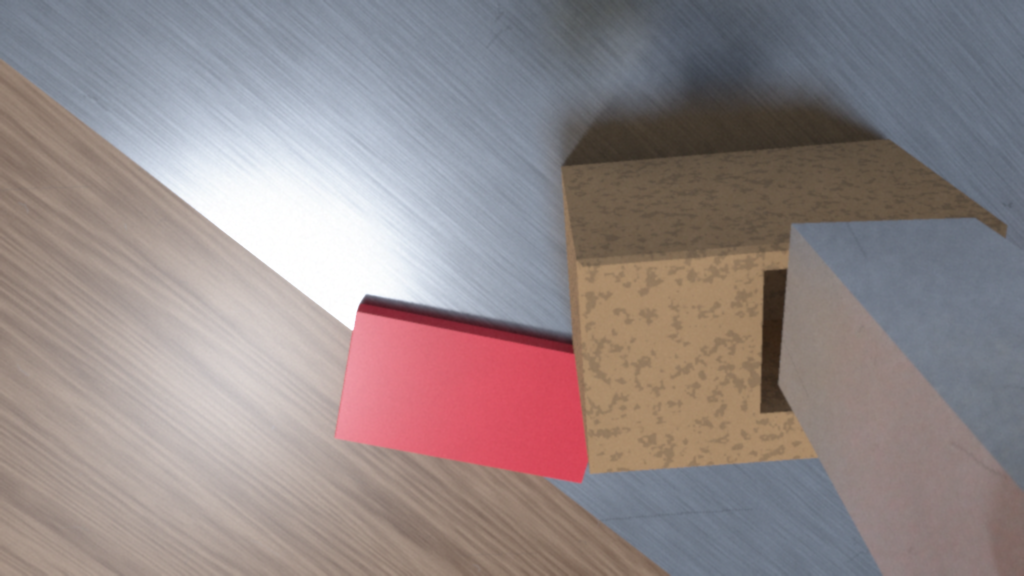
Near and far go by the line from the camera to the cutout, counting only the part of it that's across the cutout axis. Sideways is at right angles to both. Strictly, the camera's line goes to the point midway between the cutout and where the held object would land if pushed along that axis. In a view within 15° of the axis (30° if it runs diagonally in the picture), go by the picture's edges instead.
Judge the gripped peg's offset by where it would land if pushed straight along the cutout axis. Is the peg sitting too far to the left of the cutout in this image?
No

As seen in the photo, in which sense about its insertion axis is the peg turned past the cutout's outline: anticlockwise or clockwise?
clockwise

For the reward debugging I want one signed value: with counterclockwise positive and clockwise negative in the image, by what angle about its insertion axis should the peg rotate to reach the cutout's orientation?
3°

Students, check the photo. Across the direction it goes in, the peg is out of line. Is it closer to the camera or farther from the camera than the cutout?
Closer

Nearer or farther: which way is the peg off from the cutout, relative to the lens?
Nearer

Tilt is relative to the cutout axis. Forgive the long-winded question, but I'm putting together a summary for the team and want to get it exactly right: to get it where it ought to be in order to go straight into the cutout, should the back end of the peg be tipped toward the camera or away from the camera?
Away

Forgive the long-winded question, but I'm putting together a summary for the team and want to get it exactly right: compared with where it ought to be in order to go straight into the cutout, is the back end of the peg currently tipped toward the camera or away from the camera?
Toward

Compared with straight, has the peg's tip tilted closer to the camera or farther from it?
Farther from the camera.
